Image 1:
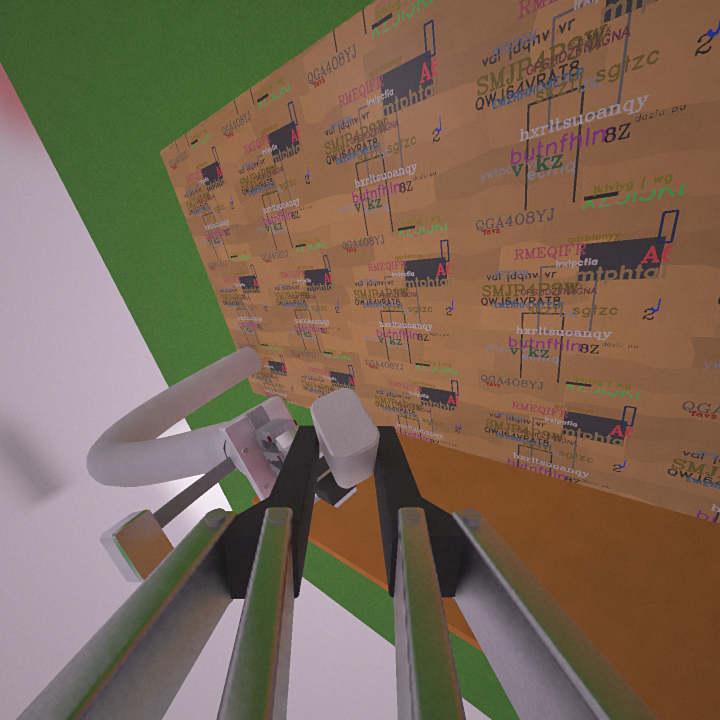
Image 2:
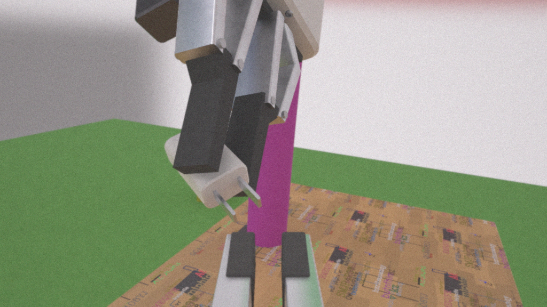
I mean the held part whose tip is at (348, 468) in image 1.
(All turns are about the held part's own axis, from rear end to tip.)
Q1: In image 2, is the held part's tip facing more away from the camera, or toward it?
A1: toward
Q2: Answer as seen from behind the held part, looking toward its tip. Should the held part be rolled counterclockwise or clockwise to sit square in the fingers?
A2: clockwise
